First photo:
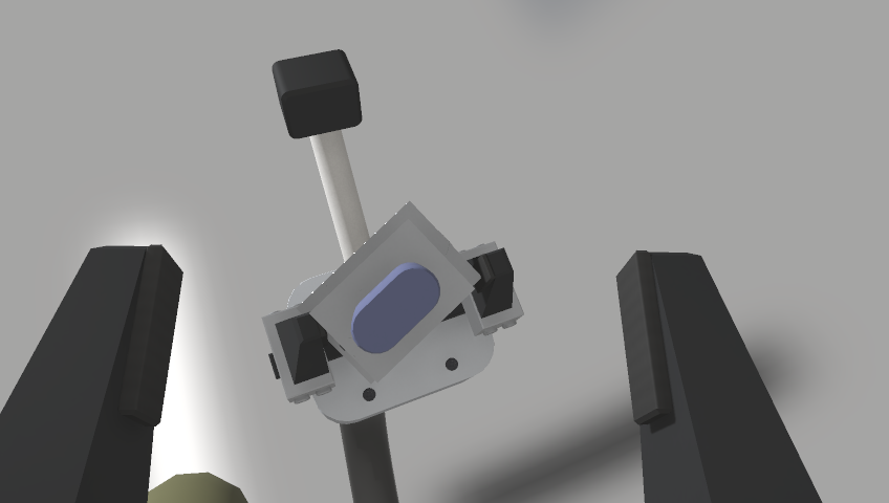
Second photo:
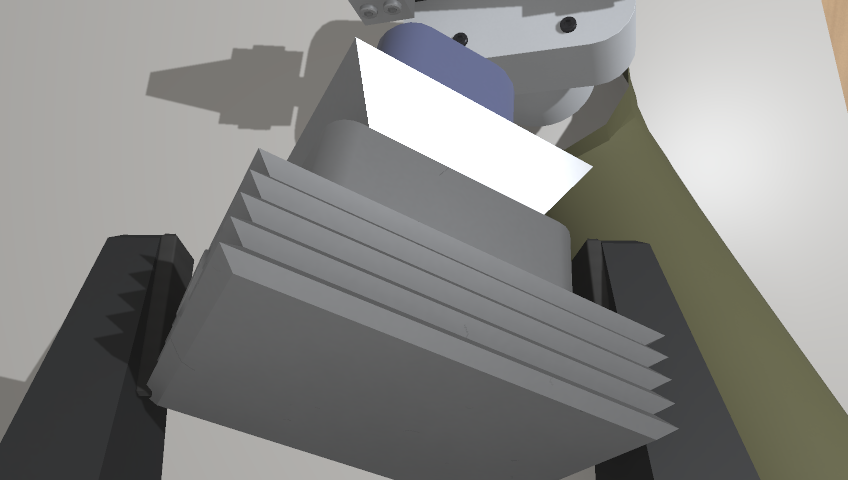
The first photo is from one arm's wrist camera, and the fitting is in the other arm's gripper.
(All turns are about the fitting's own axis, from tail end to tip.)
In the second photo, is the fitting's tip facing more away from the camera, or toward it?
Away
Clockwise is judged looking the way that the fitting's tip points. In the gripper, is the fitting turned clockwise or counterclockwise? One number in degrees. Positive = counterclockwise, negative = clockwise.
-26
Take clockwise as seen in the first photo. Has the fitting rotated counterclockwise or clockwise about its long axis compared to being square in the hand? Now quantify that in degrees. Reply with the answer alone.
Counterclockwise, 26 degrees
